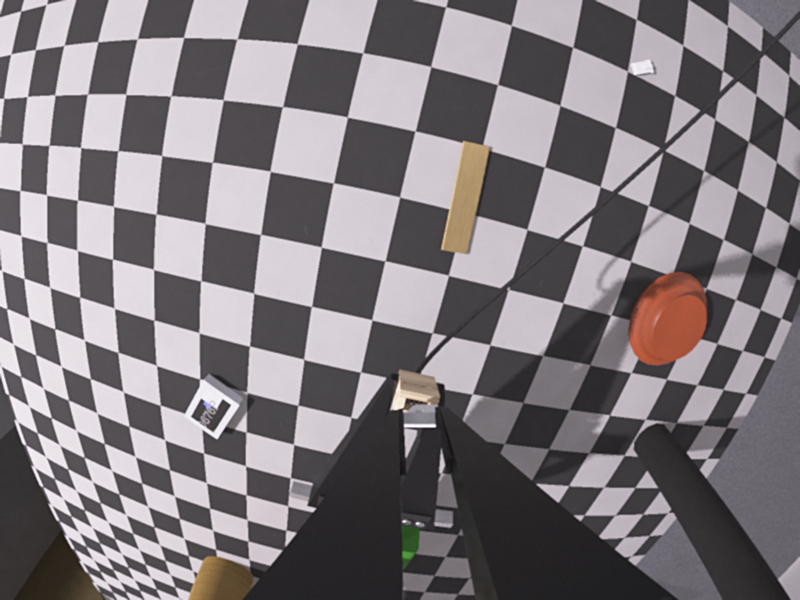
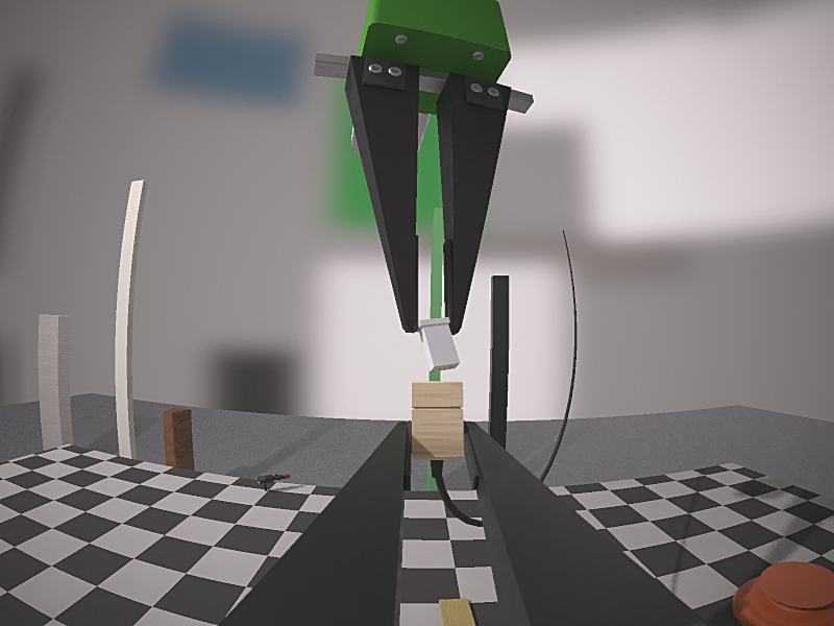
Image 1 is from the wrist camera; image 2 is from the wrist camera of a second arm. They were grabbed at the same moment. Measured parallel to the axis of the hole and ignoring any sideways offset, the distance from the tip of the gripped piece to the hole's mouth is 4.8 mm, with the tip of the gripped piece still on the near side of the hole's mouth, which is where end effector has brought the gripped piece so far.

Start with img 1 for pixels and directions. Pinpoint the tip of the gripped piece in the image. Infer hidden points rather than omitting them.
(425, 411)
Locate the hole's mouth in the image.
(416, 406)
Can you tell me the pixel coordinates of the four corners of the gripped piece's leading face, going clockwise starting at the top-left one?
(413, 405), (437, 404), (437, 416), (413, 417)
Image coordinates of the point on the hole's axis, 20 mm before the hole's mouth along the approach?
(419, 430)
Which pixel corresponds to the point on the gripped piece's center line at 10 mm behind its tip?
(422, 415)
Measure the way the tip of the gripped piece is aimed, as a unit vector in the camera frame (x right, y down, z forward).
[0.18, 0.10, 0.98]
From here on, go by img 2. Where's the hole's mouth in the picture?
(436, 382)
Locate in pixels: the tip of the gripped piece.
(445, 368)
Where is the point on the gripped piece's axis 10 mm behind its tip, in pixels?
(437, 340)
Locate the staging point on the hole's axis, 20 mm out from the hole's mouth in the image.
(436, 321)
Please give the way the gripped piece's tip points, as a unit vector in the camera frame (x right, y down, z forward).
[0.24, 0.87, -0.43]
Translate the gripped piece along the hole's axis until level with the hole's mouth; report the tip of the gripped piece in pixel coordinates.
(445, 383)
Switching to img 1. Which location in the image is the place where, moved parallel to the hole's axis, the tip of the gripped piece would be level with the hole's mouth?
(424, 405)
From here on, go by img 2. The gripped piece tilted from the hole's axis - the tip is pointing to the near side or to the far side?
Near side
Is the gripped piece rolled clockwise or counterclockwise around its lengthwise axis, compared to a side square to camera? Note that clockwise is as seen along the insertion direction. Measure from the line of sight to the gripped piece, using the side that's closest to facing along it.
Counterclockwise
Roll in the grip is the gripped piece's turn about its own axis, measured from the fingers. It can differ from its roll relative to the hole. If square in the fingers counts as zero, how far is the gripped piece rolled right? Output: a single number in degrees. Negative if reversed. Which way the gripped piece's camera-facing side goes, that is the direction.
0
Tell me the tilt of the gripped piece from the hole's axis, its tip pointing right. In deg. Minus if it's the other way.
15
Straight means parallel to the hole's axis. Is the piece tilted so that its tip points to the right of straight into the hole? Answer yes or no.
yes
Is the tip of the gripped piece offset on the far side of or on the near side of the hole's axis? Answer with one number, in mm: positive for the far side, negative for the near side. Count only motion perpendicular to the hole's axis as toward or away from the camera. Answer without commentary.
1.1
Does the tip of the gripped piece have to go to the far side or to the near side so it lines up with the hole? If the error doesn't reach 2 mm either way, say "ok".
ok
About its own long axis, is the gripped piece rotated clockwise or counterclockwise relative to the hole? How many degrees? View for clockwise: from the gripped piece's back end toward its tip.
16 deg counterclockwise
